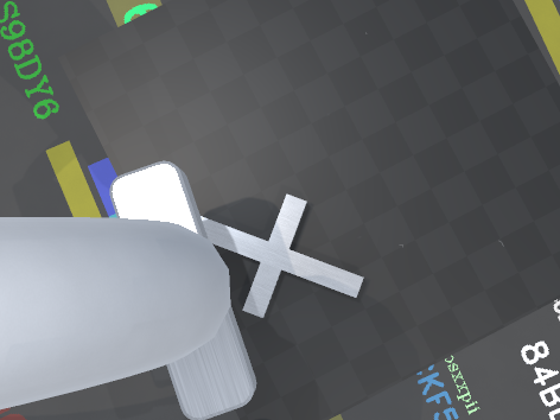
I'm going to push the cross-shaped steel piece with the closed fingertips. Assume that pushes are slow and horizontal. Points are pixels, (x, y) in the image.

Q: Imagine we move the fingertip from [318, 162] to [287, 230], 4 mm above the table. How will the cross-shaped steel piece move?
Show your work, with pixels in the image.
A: In the image, it goes mostly down.
The center of mass is at [275, 255].
The push's line passes through the center of mass.
Pushing down, through the center of mass, slides it with almost no turn.
Answer: It slides along with almost no turn.
